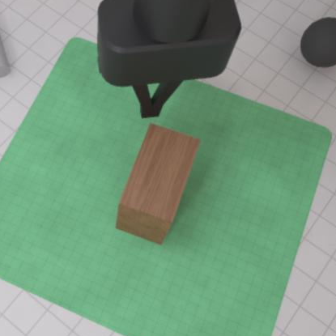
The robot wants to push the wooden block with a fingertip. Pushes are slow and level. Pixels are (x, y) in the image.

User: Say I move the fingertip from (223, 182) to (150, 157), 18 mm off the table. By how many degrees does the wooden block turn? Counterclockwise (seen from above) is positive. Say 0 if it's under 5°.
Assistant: 55
